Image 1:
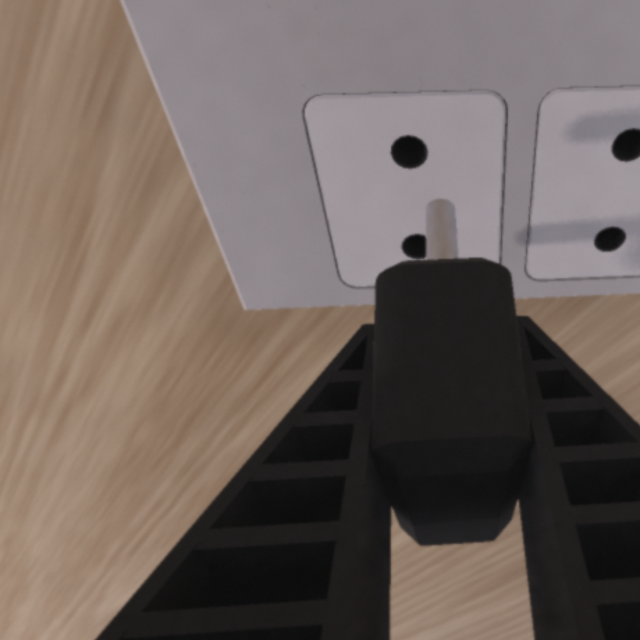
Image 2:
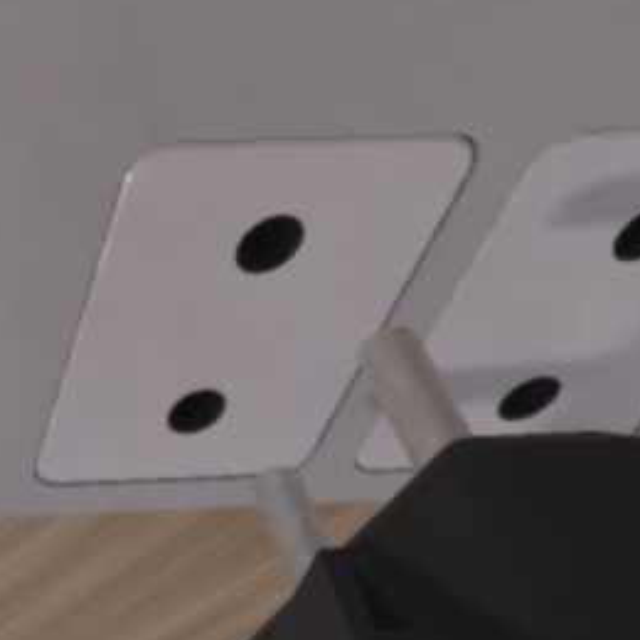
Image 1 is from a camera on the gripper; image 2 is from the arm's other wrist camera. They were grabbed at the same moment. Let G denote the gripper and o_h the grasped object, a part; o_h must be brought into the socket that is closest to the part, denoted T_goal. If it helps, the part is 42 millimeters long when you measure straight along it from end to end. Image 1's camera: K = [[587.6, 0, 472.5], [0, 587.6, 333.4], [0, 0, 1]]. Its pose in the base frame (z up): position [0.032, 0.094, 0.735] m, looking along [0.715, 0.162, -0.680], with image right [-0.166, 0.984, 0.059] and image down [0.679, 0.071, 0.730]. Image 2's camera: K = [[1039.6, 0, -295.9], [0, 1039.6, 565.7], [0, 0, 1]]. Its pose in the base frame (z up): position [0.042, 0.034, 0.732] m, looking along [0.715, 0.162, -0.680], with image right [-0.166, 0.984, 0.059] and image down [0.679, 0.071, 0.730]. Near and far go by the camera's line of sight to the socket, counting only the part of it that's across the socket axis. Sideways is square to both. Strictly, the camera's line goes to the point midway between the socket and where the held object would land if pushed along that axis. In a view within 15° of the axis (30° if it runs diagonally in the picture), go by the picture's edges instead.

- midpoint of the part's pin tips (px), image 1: [442, 248]
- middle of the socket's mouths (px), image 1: [413, 202]
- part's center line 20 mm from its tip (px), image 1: [447, 358]
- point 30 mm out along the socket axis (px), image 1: [411, 330]
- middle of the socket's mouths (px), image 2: [230, 334]
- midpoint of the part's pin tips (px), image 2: [323, 414]
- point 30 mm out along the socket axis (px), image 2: [387, 560]
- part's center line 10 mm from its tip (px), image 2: [366, 506]
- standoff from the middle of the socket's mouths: 11.0 mm
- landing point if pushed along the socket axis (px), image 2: [271, 343]
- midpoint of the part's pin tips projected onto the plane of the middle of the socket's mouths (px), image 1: [440, 208]
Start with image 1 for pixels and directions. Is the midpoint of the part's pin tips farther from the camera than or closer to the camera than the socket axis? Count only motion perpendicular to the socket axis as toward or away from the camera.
farther
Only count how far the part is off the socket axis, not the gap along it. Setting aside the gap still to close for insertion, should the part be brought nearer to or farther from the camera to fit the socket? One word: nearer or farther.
nearer
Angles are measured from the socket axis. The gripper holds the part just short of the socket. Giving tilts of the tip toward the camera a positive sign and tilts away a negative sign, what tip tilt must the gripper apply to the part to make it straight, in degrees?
-12°
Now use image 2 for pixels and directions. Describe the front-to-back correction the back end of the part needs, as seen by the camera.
Leaning toward the camera
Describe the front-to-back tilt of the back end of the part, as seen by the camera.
Leaning away from the camera
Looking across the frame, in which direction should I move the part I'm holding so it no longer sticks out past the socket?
To the left.
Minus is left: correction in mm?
-2.4 mm
